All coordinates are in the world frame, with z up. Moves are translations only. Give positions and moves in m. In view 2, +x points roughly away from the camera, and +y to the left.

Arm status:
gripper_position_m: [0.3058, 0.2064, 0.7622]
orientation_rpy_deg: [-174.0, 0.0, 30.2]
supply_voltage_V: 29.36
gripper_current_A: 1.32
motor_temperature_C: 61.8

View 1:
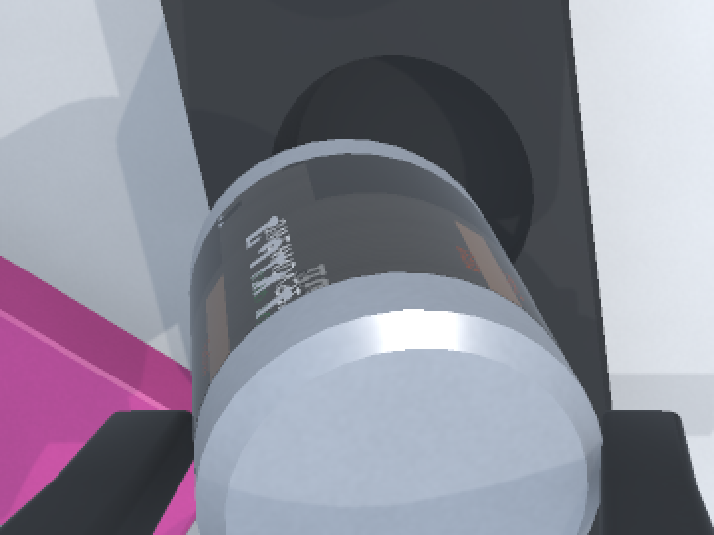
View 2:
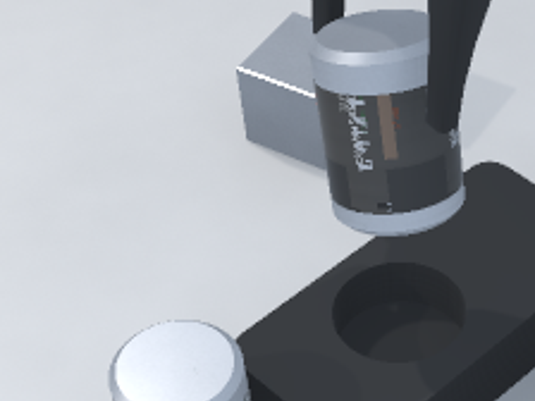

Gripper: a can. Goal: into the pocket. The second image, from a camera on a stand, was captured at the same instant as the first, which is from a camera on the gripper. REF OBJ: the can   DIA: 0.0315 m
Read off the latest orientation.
[-174.0, 0.0, 30.2]

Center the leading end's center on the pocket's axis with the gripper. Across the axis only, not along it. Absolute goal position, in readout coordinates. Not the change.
[0.3052, 0.2077, 0.7622]
